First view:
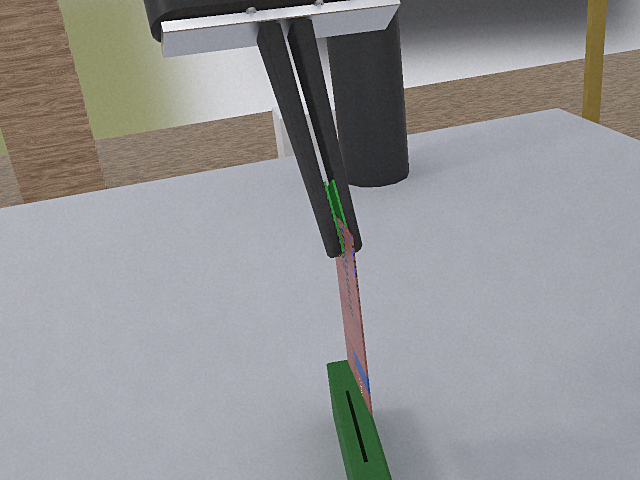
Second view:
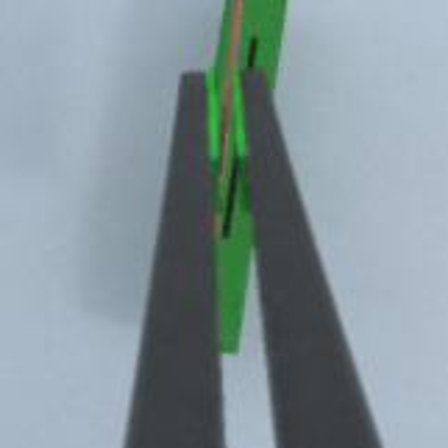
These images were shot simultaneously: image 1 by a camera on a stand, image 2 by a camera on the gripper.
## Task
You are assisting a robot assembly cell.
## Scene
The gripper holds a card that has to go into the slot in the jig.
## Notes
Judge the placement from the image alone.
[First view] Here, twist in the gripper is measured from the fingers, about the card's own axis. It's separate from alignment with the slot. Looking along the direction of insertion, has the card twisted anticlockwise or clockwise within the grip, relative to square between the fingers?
clockwise
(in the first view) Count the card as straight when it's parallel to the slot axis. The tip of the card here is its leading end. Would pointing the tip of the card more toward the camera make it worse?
Yes
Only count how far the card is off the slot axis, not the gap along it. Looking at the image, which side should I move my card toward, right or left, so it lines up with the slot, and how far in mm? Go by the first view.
Left, 3.8 mm
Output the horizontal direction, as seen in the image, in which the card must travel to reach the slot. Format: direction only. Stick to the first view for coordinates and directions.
left
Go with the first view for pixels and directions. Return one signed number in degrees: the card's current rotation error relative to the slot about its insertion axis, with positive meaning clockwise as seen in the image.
-3
